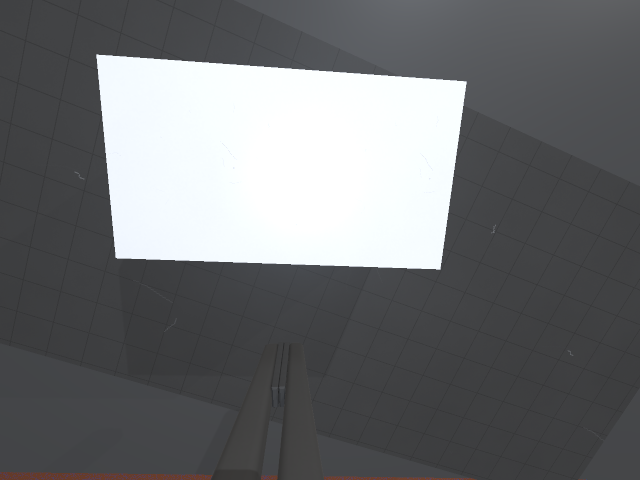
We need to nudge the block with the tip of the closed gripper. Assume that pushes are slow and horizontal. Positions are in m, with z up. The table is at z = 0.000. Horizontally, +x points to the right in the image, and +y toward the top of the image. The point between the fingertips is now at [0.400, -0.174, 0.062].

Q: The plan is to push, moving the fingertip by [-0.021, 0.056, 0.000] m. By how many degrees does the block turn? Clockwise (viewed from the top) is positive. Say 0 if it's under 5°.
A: 16

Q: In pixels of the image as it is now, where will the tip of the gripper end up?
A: [222, 214]

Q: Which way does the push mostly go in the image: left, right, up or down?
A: up
